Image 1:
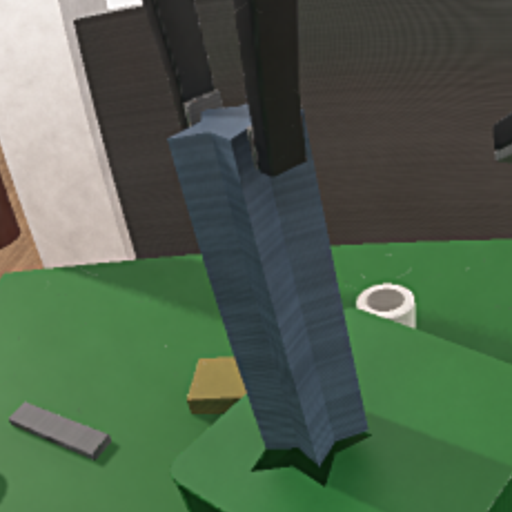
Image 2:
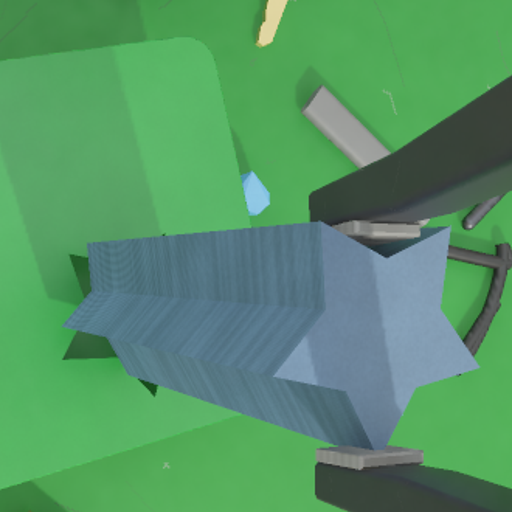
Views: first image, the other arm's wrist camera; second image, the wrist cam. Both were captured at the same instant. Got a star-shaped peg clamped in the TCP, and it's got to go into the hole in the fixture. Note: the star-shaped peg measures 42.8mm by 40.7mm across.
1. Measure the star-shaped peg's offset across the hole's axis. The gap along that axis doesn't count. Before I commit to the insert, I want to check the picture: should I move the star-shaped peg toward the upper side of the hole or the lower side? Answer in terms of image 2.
Move it toward the lower side in the picture.
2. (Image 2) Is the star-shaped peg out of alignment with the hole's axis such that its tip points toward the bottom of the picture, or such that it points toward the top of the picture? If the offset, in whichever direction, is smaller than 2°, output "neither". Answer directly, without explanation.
Up
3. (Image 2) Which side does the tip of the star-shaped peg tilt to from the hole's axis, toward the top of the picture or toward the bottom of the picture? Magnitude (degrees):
5° up
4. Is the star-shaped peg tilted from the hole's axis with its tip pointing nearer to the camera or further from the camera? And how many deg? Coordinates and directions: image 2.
0°
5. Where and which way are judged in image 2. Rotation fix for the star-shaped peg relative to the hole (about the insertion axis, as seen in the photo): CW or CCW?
CCW
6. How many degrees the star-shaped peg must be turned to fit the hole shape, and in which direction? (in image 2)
13° counterclockwise
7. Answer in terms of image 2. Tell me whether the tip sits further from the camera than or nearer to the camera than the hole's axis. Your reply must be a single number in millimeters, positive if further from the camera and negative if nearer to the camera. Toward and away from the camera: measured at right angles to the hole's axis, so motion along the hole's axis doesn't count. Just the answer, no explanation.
-3.6
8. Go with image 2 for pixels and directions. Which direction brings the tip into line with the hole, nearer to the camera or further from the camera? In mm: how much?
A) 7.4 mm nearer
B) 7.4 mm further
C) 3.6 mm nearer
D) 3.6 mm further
D
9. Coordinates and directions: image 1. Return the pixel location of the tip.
(316, 427)
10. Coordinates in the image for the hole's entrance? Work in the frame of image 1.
(306, 439)
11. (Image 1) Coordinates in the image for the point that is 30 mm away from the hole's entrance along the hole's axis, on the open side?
(295, 386)
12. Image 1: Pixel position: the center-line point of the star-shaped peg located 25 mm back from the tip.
(303, 381)
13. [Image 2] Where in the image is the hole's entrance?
(134, 312)
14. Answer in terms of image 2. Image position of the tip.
(128, 303)
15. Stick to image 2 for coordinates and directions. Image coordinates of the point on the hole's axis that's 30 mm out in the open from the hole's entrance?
(167, 308)
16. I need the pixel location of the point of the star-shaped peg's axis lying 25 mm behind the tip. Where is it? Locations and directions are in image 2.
(157, 306)
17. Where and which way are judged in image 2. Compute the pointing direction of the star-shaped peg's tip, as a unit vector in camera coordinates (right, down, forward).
[-0.39, -0.13, 0.91]
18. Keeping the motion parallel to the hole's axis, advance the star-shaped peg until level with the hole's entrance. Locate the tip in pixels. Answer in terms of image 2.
(122, 304)
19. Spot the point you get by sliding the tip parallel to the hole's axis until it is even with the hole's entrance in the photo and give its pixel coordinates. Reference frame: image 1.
(317, 437)
